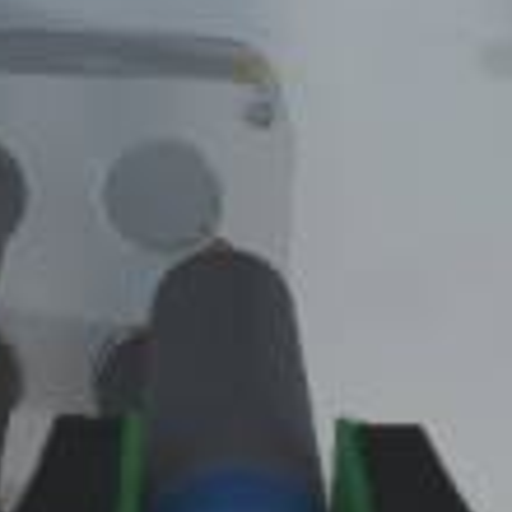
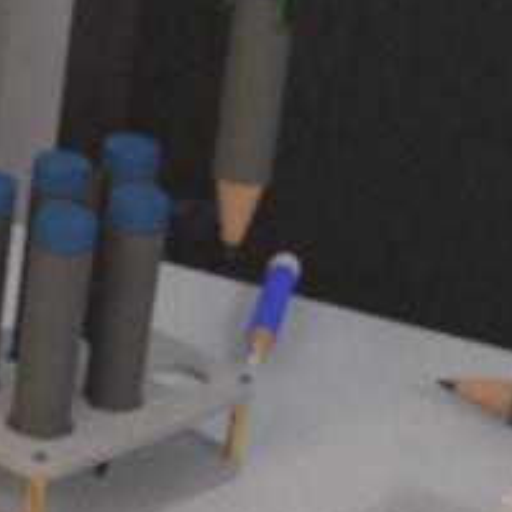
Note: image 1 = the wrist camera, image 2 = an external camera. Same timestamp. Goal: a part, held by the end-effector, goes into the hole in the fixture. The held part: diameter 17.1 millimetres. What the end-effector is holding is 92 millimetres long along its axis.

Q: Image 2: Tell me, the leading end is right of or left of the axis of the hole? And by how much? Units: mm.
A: 9.7 mm right
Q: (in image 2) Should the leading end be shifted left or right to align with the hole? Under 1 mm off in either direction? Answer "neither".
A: Left
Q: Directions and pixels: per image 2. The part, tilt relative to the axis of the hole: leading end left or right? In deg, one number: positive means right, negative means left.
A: 1.1
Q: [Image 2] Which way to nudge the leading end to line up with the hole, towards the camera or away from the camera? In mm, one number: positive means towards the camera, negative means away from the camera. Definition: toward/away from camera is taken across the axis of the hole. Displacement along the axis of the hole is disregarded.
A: 0.9
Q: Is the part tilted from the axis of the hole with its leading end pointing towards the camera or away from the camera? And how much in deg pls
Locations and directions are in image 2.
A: 0.6° towards
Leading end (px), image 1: (218, 242)
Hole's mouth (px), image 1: (159, 199)
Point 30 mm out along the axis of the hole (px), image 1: (160, 264)
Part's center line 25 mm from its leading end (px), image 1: (221, 310)
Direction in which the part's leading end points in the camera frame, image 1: [-0.01, -0.38, 0.93]
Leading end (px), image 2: (228, 260)
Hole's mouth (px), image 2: (178, 373)
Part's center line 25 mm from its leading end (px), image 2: (240, 182)
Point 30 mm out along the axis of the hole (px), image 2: (192, 283)
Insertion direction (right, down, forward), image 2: [-0.14, 0.89, 0.43]
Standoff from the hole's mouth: 38.9 mm
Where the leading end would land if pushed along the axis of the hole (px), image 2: (209, 377)
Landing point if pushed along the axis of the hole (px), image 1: (207, 161)
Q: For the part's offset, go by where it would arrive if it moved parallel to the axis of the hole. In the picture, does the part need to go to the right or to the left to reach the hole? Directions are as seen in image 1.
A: It needs to go to the left.
